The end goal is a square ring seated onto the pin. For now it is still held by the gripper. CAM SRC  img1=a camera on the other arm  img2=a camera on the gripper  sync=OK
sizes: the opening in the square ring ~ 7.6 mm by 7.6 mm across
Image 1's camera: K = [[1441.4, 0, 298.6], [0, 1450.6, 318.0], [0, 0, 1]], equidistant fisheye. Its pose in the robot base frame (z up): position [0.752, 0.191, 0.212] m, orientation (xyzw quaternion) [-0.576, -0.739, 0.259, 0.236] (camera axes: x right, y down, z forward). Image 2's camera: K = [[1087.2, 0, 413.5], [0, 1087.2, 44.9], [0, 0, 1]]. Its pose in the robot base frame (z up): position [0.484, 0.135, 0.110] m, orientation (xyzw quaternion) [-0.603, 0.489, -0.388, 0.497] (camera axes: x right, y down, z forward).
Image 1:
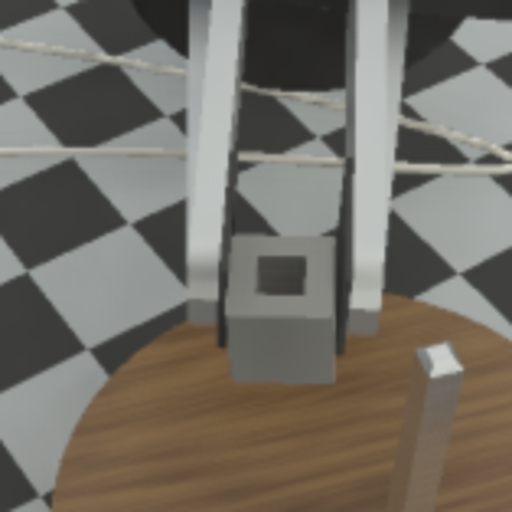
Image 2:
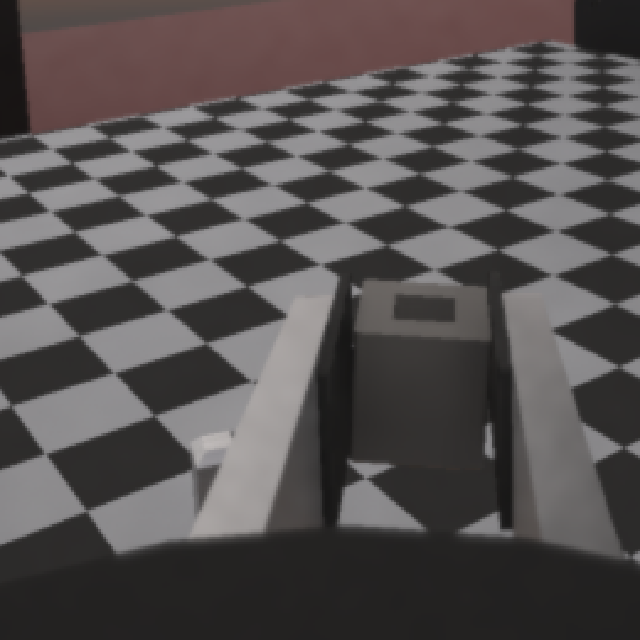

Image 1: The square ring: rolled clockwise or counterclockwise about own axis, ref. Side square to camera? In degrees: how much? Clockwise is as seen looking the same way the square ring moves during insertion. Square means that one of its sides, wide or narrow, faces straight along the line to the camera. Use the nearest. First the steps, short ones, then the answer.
Across its lower end, its midline runs from [234, 342] to [335, 343]
Square to the camera, that would run from [234, 346] to [334, 340]
So it's rolled about 5° clockwise
So: 5° clockwise

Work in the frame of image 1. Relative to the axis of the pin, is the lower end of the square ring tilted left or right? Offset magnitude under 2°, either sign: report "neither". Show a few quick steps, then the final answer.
Lower end at [284, 343]
10 mm back along its center line: [282, 303]
If it were straight, that would be at [287, 301]
The difference has a component of 4.5 px left
At about 6.41 px/mm, that's 4.5 / 6.41 = 0.7 mm
Its tail end leans asin(0.7 / 10) = 4° that way, so its lower end points right
So: right

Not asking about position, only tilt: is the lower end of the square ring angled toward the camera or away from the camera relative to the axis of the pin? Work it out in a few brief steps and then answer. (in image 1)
Lower end at [284, 343]
10 mm back along its center line: [282, 303]
If it were straight, that would be at [287, 301]
The difference has a component of 2.1 px toward the camera
At about 4.85 px/mm, that's 2.1 / 4.85 = 0.4 mm
Its tail end leans asin(0.4 / 10) = 2° that way, so its lower end points away from the camera
So: away

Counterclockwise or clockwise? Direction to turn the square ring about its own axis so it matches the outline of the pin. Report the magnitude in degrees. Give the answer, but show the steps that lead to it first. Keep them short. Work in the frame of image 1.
Across its lower end, its midline runs from [234, 342] to [335, 343]
Matched to the pin, that would run from [236, 357] to [332, 329]
So it's rolled about 21° clockwise
So: 21° counterclockwise
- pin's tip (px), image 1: [440, 354]
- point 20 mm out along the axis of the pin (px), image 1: [456, 270]
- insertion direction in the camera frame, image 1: [-0.05, 0.65, 0.75]
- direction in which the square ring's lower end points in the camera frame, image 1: [0.02, 0.63, 0.78]
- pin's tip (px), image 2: [217, 441]
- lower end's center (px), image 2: [417, 432]
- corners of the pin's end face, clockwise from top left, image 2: [201, 436], [229, 430], [234, 445], [205, 451]
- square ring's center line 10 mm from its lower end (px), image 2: [421, 358]
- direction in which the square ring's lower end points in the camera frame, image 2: [-0.06, 0.98, 0.17]
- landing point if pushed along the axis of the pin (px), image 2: [417, 438]
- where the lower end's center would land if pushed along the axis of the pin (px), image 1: [284, 347]
